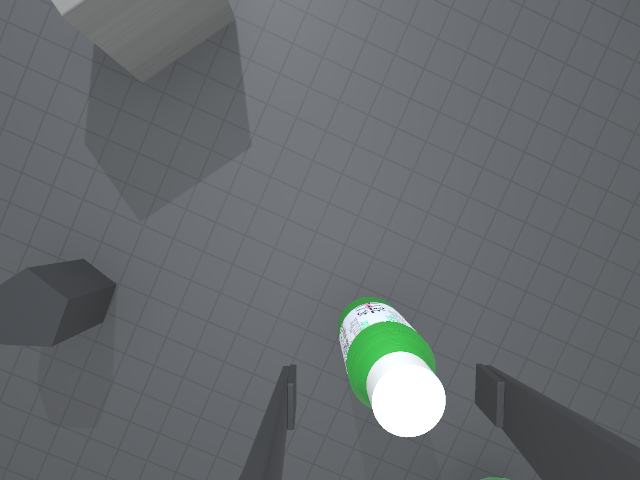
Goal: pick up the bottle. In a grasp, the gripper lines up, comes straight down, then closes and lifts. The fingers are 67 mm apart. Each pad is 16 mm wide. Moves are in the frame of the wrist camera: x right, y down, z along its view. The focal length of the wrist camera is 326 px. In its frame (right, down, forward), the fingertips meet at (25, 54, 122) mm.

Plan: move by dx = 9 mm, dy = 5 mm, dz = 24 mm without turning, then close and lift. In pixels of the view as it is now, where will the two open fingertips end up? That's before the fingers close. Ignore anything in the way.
(320, 371) and (468, 370)

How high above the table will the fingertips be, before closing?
62 mm

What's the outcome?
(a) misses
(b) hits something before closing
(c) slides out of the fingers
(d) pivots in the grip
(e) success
e
